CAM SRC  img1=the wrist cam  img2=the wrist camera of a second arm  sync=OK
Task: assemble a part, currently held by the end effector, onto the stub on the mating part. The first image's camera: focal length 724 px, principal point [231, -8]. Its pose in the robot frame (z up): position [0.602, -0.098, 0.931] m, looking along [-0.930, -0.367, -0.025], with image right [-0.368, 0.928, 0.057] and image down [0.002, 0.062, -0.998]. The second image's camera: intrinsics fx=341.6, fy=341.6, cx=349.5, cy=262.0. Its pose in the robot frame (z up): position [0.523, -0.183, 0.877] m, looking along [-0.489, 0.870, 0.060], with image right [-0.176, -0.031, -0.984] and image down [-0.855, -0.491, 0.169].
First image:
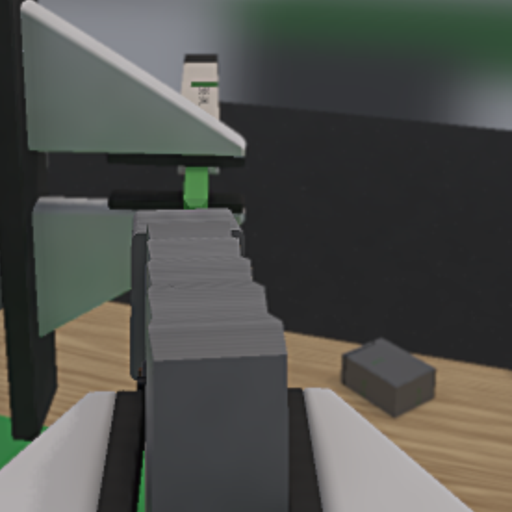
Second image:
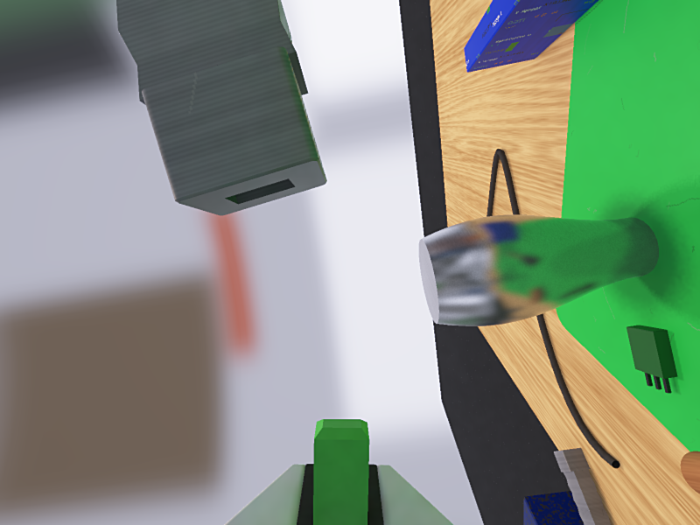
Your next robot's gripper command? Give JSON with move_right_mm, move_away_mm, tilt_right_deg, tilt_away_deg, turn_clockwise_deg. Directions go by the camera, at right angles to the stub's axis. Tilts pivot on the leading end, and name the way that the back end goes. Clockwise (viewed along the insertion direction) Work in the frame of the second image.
{"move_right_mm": 11.1, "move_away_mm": -0.2, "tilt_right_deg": 17, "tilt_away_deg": -7, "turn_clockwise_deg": -1}

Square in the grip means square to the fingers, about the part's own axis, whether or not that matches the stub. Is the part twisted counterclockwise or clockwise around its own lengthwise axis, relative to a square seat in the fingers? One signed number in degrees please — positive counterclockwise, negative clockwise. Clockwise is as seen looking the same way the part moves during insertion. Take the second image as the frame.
0

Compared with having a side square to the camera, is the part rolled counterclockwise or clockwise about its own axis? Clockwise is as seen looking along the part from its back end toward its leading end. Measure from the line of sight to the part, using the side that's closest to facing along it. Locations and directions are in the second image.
clockwise
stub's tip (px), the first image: [195, 220]
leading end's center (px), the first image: [182, 272]
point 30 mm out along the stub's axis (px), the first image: [191, 329]
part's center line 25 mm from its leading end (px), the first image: [195, 343]
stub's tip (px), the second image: [342, 423]
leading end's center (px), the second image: [261, 192]
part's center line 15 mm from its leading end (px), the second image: [228, 81]
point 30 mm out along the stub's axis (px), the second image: [345, 214]
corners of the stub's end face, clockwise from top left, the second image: [323, 418], [360, 419], [361, 427], [322, 427]
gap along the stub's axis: 32.6 mm
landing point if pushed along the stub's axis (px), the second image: [263, 426]
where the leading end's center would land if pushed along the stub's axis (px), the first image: [189, 165]

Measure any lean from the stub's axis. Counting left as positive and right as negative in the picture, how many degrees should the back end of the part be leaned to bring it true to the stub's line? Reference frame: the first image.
4°

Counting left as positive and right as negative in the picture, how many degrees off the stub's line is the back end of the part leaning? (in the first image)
-4°
